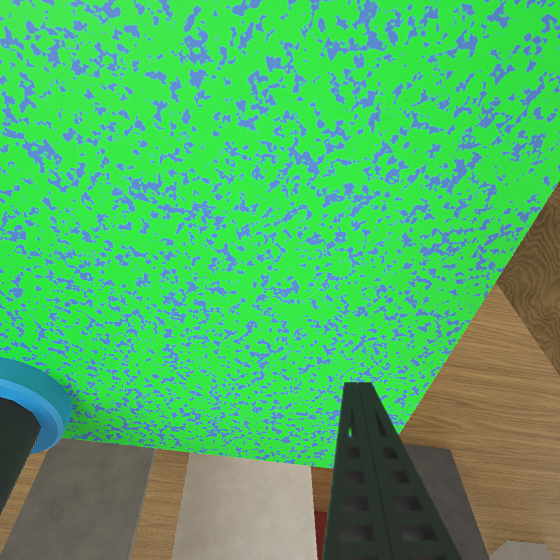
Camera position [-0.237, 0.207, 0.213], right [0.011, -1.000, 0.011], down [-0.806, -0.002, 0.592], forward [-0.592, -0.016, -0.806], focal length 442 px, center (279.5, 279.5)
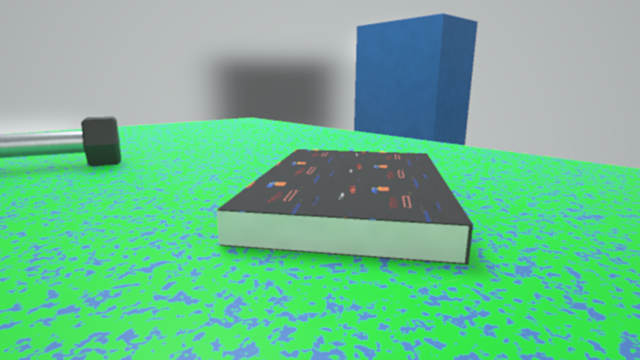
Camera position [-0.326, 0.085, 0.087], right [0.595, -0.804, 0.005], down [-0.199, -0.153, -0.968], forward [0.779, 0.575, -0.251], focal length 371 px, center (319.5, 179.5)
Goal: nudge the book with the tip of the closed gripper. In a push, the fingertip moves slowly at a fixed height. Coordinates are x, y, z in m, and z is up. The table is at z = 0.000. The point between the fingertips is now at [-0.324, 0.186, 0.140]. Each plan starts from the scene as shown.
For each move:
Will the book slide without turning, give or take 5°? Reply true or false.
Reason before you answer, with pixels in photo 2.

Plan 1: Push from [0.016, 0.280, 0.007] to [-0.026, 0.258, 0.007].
Center of mass: [352, 186]
Path: [363, 160] to [360, 170]
Looking along the push, its line passes 0.003 m left of the center of mass.
That leaves almost no lever to turn it.
Answer: true

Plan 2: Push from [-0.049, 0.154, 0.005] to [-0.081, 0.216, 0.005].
Center of mass: [352, 186]
Path: [465, 198] to [372, 193]
Looking along the push, its line passes 0.003 m right of the center of mass.
That leaves almost no lever to turn it.
Answer: true
